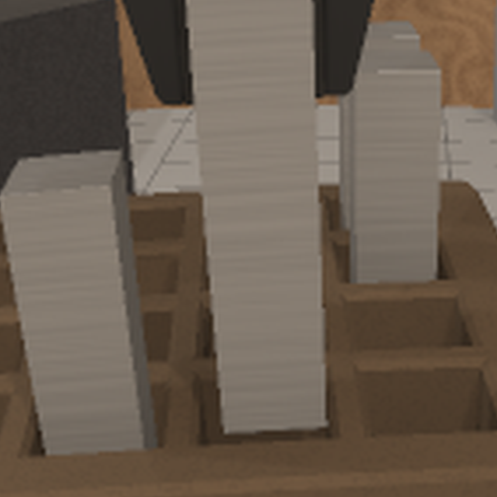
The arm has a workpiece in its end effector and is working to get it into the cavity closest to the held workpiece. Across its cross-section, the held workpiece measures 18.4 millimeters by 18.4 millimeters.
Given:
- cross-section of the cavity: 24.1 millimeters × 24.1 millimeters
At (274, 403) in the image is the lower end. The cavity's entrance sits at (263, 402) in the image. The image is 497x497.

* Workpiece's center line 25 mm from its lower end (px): (266, 282)
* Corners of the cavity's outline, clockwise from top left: (201, 373), (323, 366), (332, 434), (197, 441)
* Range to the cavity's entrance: 20.7 cm
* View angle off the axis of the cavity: 58°
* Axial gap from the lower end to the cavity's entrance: 0 mm
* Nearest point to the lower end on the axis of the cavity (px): (263, 401)
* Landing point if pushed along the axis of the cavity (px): (274, 404)

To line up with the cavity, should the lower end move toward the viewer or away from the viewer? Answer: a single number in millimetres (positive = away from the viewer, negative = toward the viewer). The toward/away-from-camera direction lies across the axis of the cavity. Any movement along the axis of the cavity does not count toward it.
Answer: 1

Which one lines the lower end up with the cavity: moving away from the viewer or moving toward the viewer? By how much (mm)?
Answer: 1 mm away

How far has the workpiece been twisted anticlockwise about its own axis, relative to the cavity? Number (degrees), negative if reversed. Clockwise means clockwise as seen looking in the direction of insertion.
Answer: 0
